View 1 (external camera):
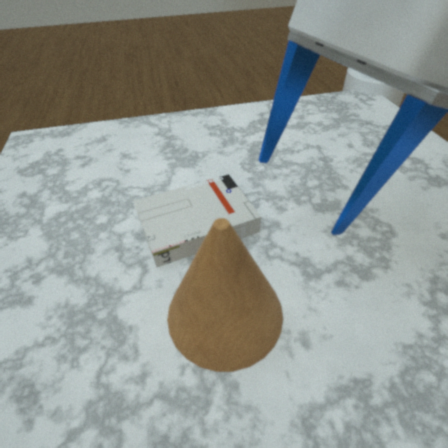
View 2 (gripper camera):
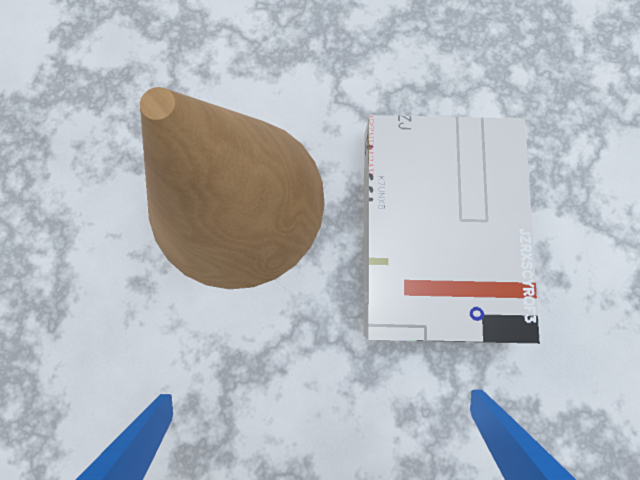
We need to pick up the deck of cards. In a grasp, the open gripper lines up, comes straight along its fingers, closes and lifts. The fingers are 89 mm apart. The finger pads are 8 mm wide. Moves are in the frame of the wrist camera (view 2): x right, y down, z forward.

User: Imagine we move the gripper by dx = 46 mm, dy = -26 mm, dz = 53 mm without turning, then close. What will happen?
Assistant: It's held firmly, and lifts cleanly.

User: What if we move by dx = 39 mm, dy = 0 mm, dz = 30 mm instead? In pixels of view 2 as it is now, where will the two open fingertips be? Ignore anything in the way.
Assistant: [307, 370] and [544, 367]

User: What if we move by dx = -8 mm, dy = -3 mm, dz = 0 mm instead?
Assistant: [146, 395] and [444, 391]

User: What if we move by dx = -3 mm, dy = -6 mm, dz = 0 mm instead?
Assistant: [161, 384] and [459, 380]
